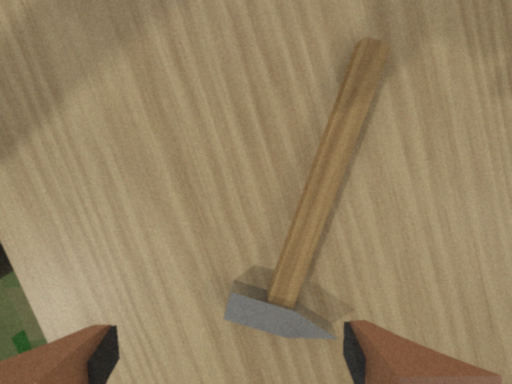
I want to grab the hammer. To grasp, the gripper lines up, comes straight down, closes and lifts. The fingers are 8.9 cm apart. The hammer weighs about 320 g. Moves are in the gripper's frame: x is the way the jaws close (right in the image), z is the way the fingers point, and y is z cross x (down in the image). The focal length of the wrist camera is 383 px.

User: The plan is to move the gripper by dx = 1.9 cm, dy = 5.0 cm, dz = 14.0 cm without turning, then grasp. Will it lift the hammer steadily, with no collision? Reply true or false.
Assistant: true

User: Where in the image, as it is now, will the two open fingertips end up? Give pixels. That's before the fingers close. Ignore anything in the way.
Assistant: (209, 296) and (323, 294)

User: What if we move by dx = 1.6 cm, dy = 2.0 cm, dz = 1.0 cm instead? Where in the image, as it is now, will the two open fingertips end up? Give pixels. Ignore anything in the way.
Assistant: (166, 369) and (372, 365)

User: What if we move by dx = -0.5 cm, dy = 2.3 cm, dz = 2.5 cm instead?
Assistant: (130, 354) and (318, 351)

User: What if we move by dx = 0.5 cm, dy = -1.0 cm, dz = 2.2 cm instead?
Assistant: (143, 293) and (342, 290)

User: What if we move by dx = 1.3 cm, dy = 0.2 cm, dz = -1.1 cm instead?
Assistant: (144, 364) and (385, 360)
